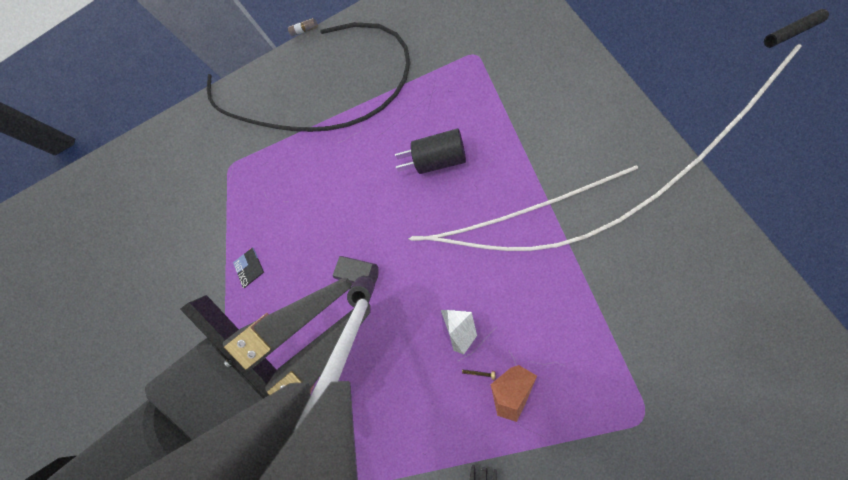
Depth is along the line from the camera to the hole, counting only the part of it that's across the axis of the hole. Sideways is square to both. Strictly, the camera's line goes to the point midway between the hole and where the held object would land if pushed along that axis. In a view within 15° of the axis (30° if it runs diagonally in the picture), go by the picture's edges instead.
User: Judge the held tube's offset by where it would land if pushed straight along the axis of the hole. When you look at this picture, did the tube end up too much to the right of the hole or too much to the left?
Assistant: right
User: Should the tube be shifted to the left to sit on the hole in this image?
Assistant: Yes
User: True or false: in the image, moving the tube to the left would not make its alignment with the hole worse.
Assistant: True
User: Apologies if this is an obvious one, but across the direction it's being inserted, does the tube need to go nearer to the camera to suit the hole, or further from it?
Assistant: nearer
